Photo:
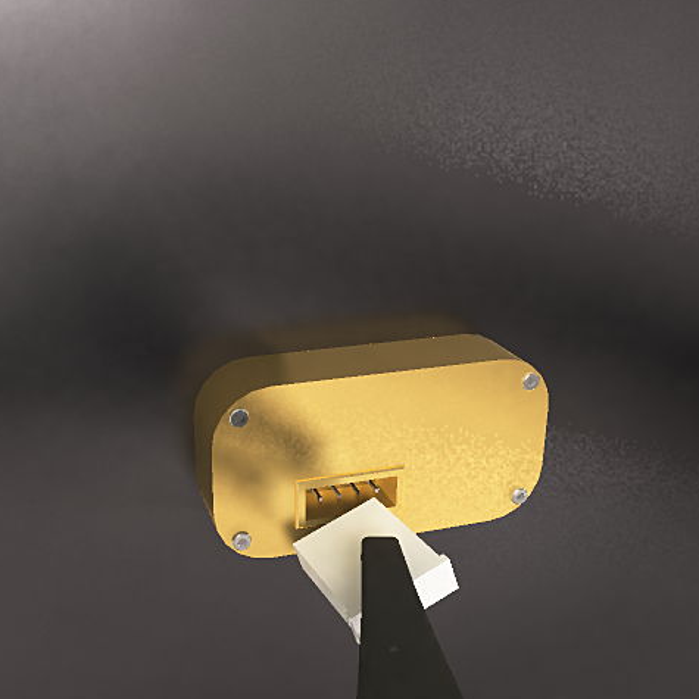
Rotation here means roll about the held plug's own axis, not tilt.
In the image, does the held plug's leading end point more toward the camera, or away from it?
away
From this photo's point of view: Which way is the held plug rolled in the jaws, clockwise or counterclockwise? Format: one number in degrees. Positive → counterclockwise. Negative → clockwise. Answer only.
19.6
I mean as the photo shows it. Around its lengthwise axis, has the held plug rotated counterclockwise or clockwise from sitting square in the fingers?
counterclockwise
